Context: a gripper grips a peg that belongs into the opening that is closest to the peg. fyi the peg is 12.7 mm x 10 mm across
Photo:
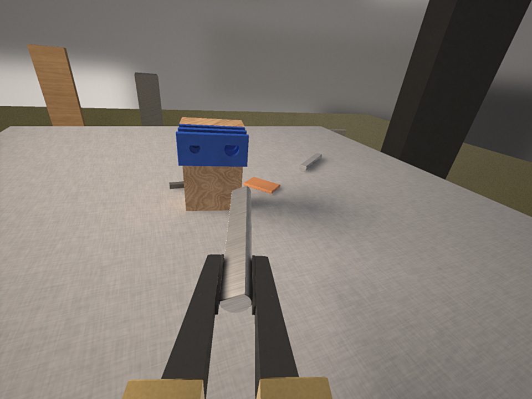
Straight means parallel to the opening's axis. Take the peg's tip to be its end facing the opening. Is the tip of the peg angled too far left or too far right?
Too far right
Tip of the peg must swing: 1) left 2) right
1
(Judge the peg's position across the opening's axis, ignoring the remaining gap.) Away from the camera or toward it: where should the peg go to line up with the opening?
Toward it
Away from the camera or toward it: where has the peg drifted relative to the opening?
Away from it
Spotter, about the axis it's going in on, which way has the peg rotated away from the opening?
Counterclockwise
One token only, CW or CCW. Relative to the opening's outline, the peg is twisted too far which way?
CCW
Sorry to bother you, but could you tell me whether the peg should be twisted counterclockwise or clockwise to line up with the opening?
Clockwise
